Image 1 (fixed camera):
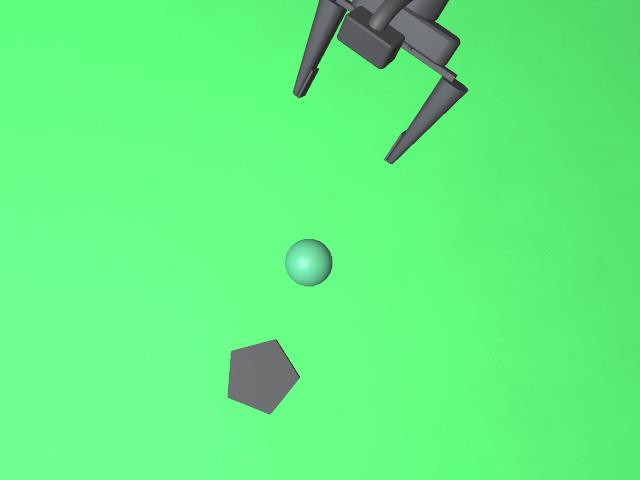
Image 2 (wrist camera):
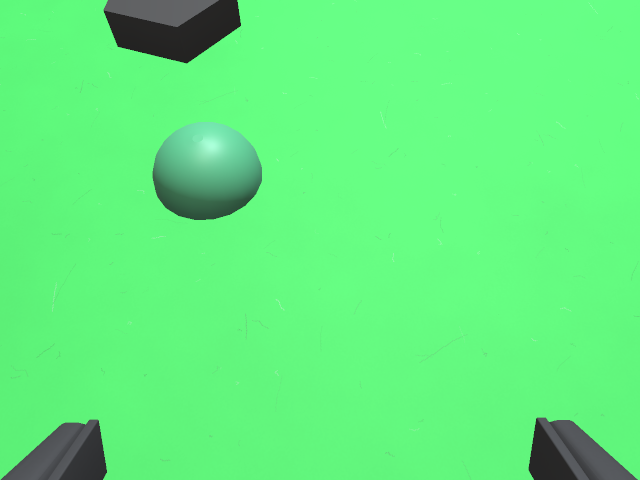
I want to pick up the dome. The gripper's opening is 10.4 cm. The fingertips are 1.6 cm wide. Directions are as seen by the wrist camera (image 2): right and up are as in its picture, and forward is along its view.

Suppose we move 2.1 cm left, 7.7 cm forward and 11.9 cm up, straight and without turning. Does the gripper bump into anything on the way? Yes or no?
No
